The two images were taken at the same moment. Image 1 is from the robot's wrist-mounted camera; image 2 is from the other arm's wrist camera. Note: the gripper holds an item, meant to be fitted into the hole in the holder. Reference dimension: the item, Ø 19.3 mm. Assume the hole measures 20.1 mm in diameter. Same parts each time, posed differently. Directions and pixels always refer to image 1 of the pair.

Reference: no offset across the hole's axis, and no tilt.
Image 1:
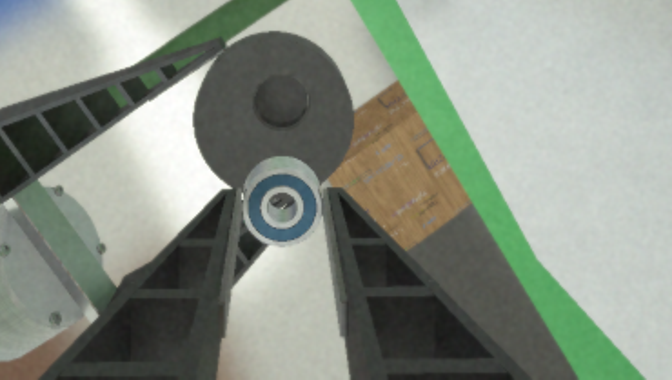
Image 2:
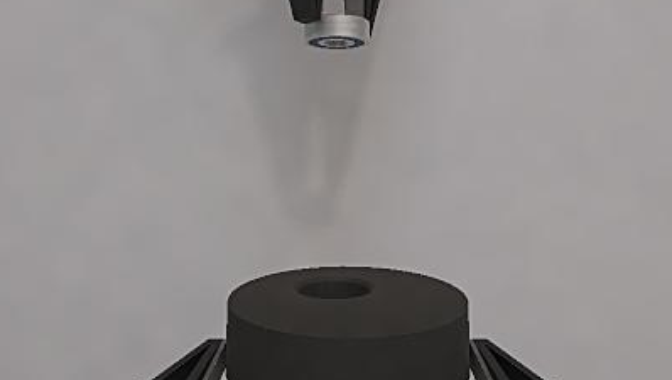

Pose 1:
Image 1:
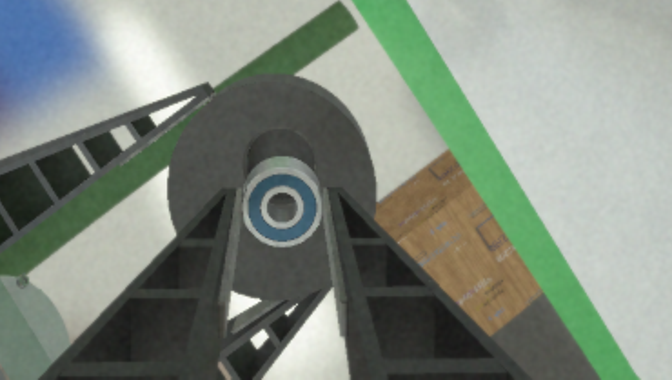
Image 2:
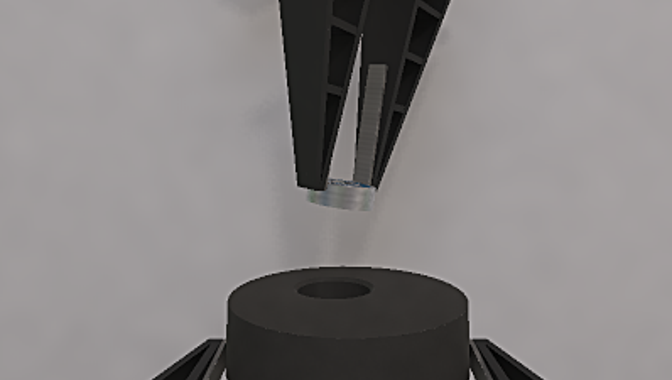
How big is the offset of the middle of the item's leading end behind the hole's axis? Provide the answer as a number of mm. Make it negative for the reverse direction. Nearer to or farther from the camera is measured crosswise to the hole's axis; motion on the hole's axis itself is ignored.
-0.6

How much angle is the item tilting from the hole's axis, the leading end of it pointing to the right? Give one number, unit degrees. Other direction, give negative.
-6

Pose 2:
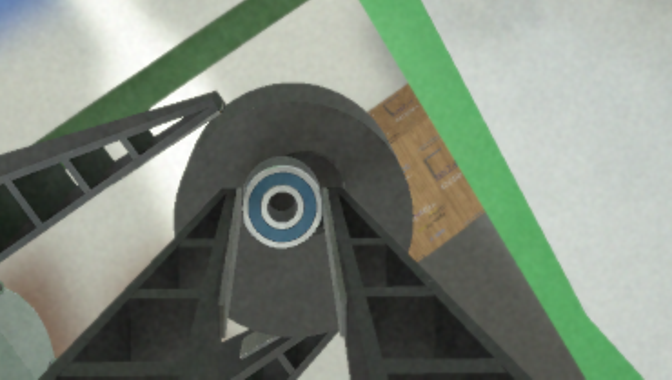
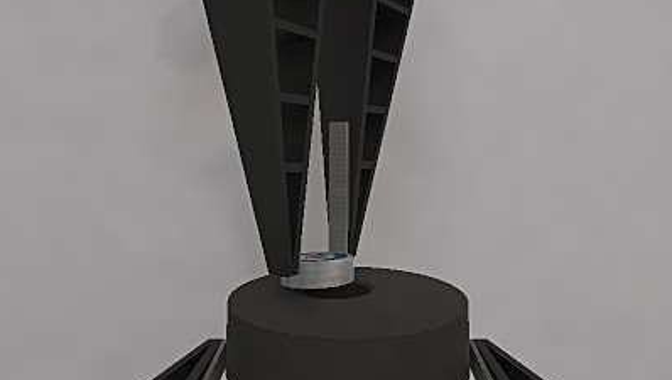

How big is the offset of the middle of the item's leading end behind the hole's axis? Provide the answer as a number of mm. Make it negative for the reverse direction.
-1.3

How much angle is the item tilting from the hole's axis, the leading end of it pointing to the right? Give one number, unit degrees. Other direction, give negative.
-2

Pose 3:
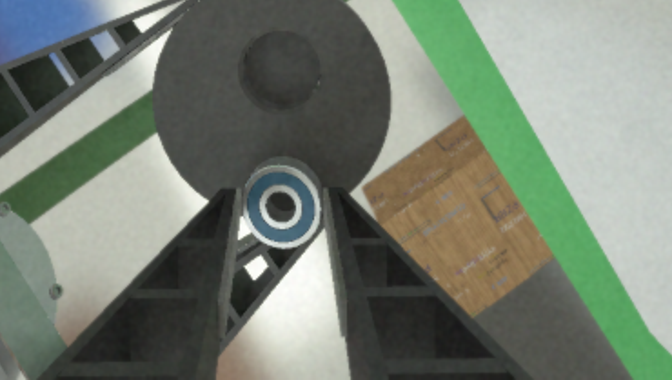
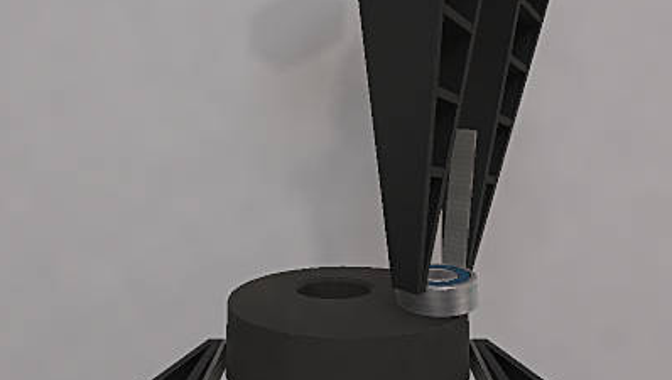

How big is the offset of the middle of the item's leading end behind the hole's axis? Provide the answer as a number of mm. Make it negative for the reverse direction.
28.9

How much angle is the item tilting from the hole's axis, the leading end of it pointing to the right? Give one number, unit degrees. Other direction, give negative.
4
